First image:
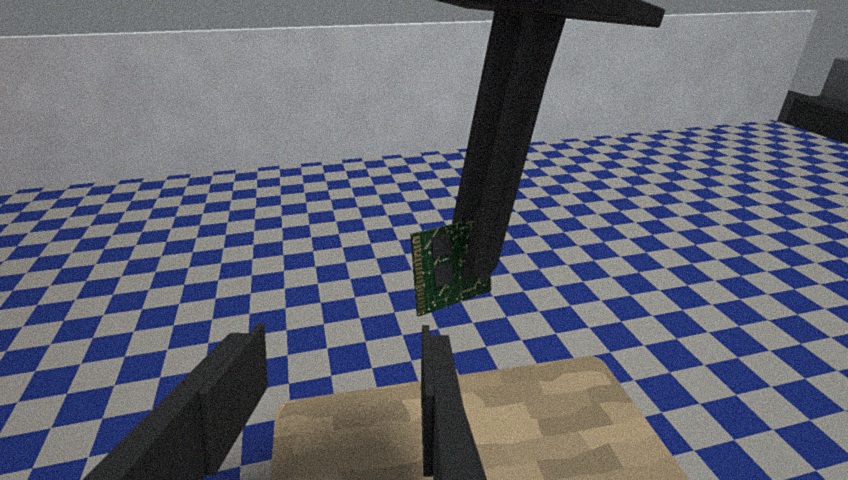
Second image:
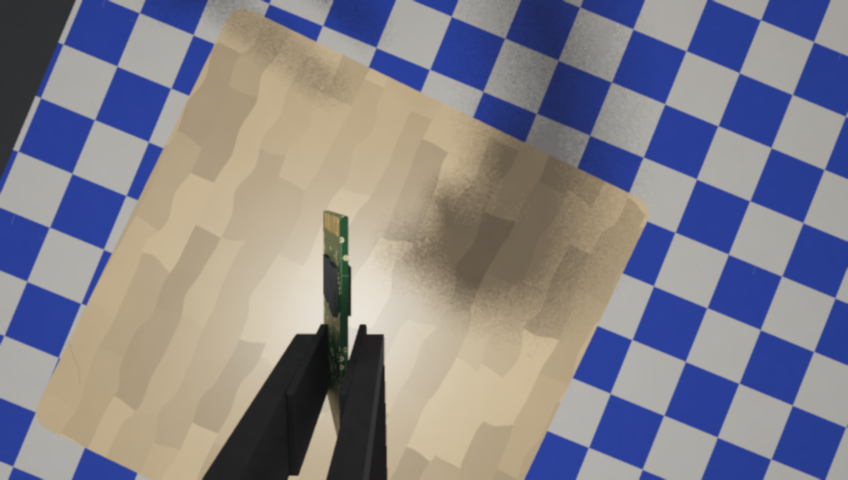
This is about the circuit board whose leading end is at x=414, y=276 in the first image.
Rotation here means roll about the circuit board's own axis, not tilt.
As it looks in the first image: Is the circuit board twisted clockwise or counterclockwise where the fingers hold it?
Counterclockwise
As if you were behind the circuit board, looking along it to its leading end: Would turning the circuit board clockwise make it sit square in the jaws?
No
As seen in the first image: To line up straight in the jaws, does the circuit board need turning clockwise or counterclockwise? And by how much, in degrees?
Clockwise, 15°
